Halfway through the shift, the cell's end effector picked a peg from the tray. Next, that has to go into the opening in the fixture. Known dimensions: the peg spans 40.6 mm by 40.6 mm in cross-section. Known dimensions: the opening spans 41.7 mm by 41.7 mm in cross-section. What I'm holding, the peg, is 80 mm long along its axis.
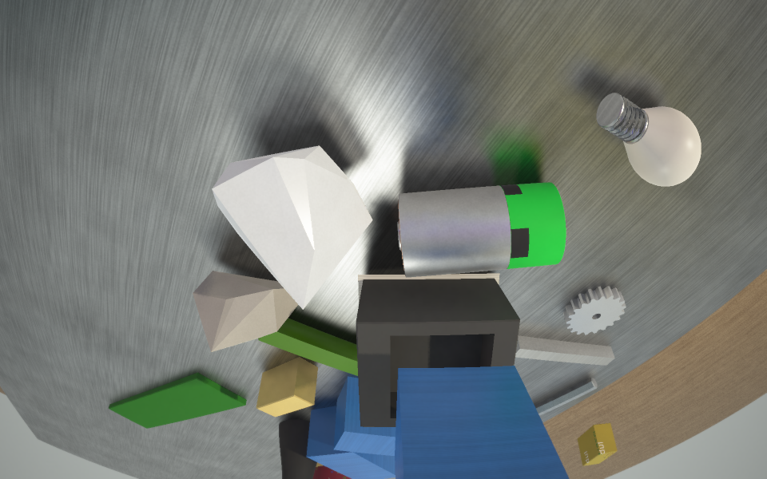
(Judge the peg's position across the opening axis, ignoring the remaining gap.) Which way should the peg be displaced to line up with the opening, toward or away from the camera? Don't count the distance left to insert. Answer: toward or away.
away

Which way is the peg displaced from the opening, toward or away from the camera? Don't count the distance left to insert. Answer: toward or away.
toward

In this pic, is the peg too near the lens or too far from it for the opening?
Too near

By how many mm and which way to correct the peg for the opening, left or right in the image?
2.0 mm left

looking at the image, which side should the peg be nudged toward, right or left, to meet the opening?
left
